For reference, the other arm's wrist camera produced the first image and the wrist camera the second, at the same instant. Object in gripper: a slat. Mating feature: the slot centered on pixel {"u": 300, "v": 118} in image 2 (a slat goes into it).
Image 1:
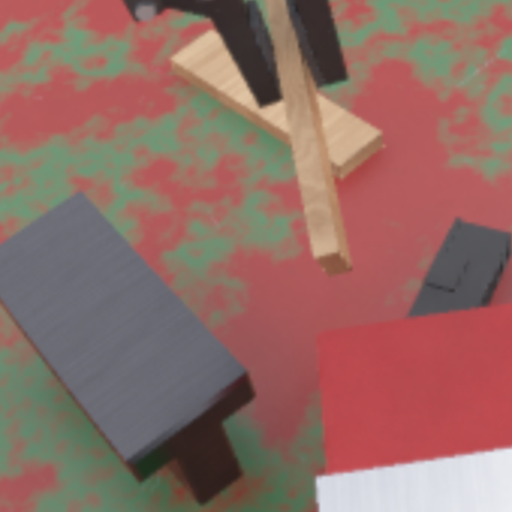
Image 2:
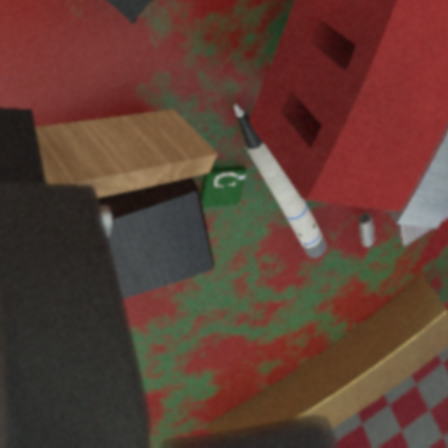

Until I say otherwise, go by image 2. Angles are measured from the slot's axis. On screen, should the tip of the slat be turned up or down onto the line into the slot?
down

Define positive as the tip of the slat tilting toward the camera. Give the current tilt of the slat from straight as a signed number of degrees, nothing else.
-21

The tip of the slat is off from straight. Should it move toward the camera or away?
toward

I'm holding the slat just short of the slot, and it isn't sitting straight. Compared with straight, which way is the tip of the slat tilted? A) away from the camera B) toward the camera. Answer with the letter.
A

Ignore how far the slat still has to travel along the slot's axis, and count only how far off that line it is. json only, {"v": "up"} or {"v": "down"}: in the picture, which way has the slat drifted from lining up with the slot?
{"v": "down"}

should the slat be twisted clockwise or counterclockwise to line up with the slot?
counterclockwise

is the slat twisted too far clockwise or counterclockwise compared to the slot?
clockwise

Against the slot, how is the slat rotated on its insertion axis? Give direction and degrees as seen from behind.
Clockwise 6°

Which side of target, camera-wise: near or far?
Far.
